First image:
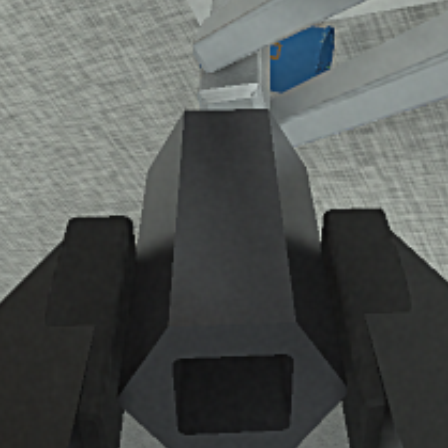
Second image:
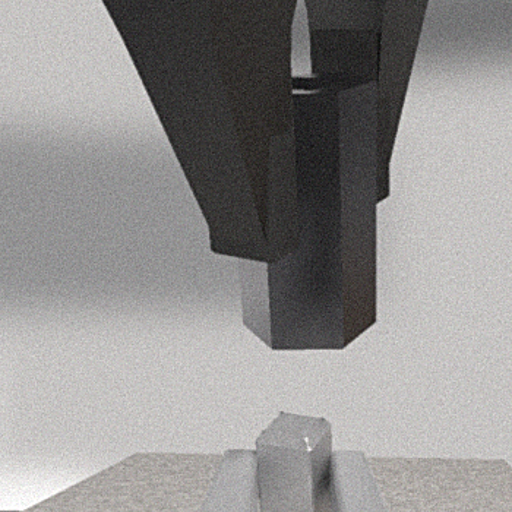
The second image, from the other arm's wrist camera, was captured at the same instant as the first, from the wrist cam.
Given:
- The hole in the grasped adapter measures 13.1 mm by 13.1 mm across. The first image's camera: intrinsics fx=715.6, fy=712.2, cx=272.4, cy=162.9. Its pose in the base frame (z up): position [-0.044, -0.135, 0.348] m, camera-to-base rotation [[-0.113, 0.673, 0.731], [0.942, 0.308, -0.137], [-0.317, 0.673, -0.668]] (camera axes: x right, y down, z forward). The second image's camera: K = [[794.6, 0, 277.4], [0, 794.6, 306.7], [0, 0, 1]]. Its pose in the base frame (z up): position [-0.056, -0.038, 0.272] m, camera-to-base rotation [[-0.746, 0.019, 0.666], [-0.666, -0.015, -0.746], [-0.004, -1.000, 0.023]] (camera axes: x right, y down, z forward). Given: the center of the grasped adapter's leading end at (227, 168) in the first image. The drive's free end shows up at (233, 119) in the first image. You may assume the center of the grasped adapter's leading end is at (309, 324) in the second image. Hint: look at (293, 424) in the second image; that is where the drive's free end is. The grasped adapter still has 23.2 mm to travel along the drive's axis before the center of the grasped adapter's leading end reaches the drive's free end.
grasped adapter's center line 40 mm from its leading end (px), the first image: (232, 354)
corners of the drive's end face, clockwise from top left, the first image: (201, 100), (255, 93), (264, 137), (212, 144)
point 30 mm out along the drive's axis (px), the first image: (225, 218)
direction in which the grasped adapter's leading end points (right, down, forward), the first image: [-0.07, -0.55, 0.83]
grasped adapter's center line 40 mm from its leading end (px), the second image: (301, 119)
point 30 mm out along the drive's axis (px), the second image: (286, 288)
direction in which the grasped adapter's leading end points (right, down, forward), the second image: [0.05, 0.91, 0.40]
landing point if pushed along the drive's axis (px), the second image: (313, 429)
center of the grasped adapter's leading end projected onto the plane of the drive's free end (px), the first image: (233, 97)
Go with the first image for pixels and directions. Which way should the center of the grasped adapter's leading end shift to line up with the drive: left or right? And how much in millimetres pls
right, 0.4 mm
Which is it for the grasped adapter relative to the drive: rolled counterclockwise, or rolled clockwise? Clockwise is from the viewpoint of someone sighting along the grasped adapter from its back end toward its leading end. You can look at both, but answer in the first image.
clockwise
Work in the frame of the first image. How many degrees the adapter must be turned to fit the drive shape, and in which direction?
10.1° counterclockwise
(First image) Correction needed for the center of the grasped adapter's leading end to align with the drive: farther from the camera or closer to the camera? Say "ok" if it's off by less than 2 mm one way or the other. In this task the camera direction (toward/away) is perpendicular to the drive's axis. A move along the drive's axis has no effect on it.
farther
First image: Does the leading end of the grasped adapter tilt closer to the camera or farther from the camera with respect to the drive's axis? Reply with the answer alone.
farther
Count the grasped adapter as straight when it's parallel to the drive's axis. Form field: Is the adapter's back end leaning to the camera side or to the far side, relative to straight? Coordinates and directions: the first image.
The back end leans 2.8° to the camera side.
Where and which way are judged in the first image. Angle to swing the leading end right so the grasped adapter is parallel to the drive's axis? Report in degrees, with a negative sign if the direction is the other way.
3.5
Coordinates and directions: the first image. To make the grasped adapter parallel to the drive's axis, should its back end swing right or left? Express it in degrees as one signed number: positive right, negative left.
-3.5
